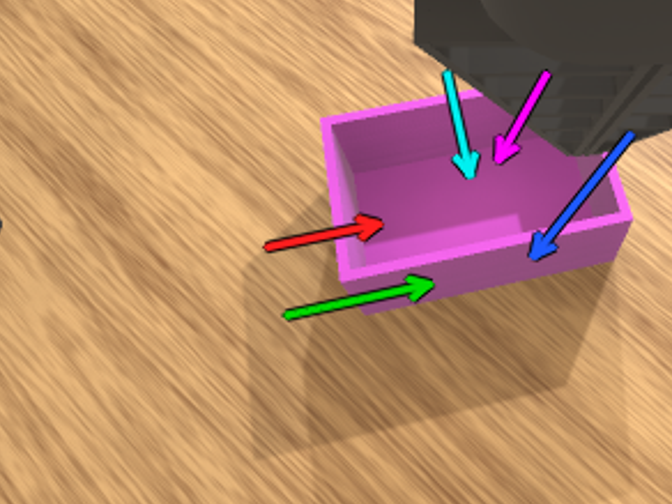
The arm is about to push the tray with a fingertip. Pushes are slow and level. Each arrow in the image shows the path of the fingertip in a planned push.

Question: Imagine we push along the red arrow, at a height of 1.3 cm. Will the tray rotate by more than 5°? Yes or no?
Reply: No
